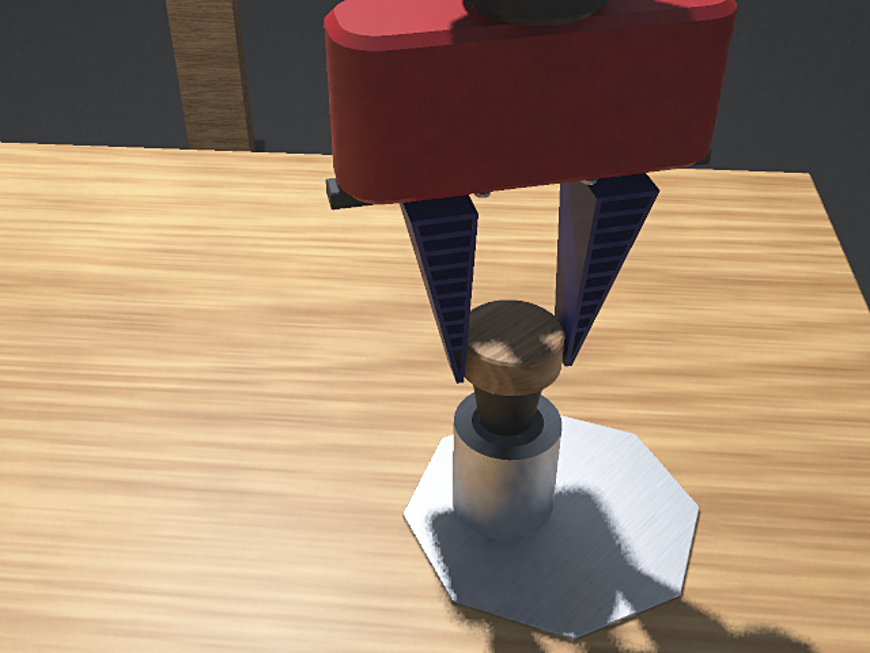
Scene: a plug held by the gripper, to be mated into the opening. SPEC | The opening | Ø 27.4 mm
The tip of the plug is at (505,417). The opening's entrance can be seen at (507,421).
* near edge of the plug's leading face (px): (504,435)
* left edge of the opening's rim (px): (471,418)
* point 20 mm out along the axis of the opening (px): (510,381)
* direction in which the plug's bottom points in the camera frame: [0.00, 0.79, 0.62]
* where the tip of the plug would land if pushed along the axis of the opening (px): (505,417)

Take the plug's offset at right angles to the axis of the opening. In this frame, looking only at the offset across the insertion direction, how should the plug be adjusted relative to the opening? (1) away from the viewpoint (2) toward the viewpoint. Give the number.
2

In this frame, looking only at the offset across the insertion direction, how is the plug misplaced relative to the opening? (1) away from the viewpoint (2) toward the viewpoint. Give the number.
1

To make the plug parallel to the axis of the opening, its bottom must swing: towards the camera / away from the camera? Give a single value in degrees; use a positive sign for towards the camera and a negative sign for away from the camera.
0
